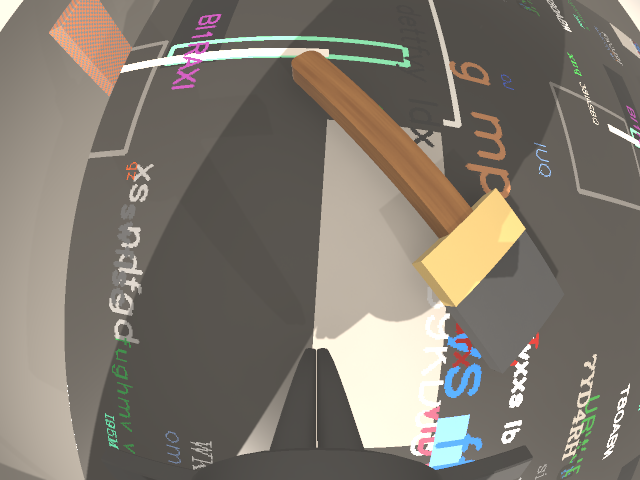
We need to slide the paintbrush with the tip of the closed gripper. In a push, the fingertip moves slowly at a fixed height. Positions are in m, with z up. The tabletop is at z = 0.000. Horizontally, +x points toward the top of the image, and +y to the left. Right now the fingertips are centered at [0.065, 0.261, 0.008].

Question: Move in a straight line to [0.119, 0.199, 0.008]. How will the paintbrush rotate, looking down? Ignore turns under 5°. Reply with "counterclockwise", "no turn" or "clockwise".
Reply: no turn

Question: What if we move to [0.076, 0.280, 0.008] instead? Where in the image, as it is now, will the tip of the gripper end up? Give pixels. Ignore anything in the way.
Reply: [271, 327]

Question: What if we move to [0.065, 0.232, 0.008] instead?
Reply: [383, 351]

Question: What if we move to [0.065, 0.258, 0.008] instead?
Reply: [322, 353]

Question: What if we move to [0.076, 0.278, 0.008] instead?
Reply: [274, 326]

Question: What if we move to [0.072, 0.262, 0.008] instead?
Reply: [314, 337]
